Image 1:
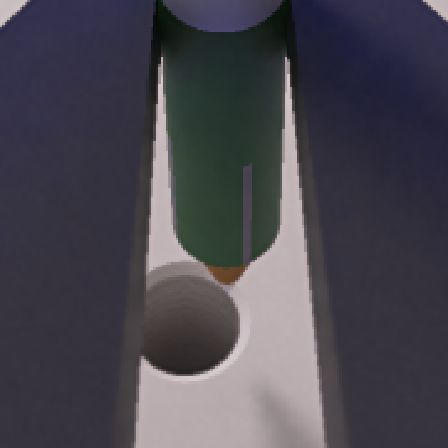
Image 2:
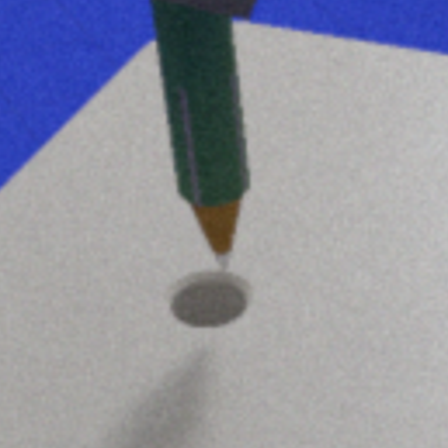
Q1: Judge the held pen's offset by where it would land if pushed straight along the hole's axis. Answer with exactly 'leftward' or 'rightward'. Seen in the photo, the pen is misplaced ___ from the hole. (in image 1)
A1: rightward
